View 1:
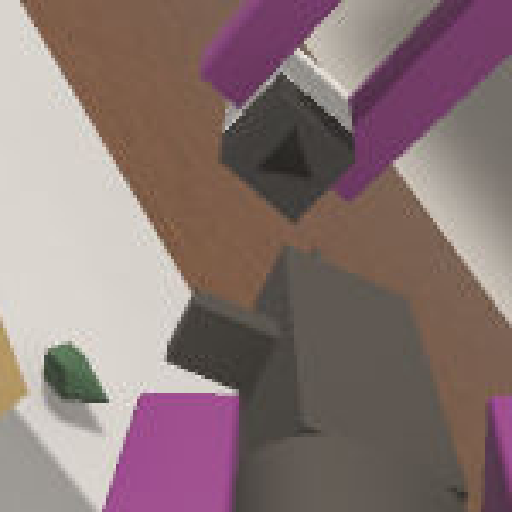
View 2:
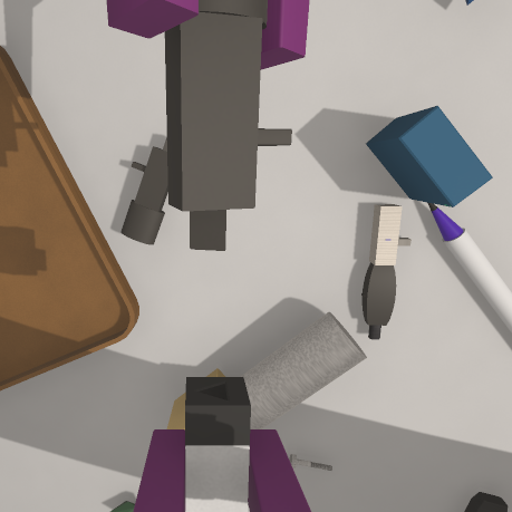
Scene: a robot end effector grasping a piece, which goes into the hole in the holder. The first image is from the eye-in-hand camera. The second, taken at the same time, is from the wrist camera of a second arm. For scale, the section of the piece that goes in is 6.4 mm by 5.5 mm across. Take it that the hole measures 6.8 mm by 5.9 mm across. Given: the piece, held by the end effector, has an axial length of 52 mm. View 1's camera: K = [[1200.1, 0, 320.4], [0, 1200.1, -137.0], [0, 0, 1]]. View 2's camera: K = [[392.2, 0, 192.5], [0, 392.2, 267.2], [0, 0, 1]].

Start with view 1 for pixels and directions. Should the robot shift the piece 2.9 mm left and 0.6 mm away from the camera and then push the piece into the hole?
No. Tilt the piece's back end 3.0° left and 2.8° away from the camera, pivoting on its tip. Twist it 16.5° clockwise, as seen from its back end. Then make that move, and guide it straight in.
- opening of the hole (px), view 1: x=287, y=160
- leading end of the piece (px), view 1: x=316, y=280
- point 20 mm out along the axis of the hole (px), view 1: x=287, y=239
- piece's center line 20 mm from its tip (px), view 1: x=334, y=395
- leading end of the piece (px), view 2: x=209, y=248
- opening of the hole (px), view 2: x=216, y=390
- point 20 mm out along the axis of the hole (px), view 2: x=217, y=294
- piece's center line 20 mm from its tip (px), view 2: x=210, y=129
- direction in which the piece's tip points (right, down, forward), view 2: [0.00, 0.96, 0.28]
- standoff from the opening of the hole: 29.3 mm
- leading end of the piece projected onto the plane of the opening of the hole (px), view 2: x=208, y=396
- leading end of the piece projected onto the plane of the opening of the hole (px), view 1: x=311, y=155
